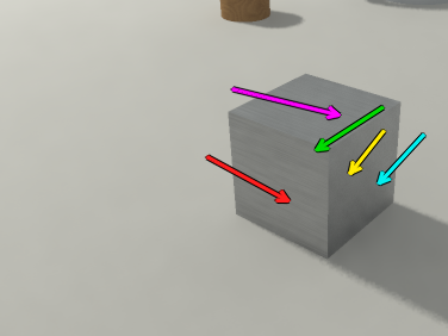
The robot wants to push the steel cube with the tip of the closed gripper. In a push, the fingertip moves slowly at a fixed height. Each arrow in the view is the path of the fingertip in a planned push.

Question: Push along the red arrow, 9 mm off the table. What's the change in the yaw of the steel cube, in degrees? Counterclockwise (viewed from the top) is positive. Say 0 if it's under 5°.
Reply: 25
